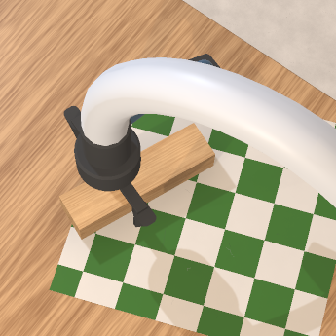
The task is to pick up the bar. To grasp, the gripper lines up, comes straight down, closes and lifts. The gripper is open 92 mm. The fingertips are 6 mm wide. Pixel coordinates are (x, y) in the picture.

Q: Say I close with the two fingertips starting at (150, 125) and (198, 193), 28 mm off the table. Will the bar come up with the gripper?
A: Yes
